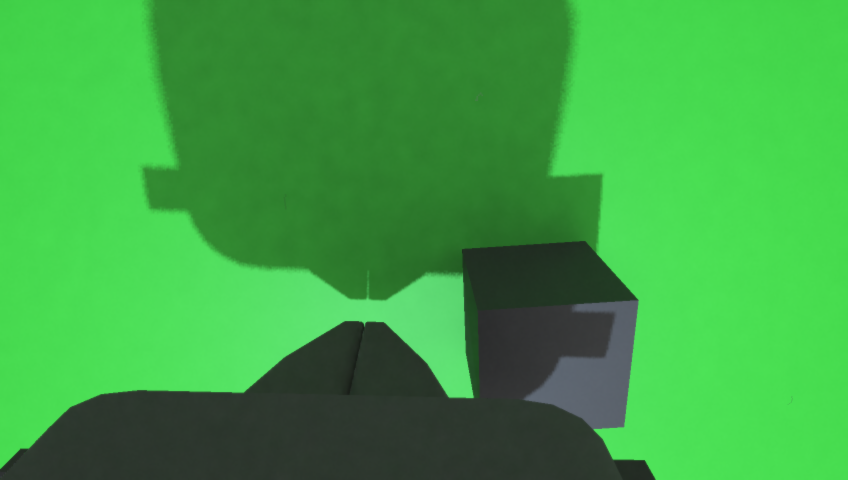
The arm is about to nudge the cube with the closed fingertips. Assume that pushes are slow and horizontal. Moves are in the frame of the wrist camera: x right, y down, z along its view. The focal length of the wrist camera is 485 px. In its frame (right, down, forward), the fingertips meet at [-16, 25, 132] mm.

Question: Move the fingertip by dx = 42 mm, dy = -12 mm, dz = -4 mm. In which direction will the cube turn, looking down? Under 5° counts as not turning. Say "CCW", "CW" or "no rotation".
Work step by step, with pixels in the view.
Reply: The push goes from [364, 331] to [520, 289].
In the view, it goes mostly right.
The center of mass is at [536, 331]. Projected to the push's height, it's at [532, 320].
The push's line passes above the center of mass.
Pushing right, above the center of mass, turns it clockwise.
Answer: CW

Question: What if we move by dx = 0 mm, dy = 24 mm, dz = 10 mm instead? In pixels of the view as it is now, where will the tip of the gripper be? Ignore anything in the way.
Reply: [368, 407]

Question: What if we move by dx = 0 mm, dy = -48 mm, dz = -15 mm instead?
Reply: [356, 143]
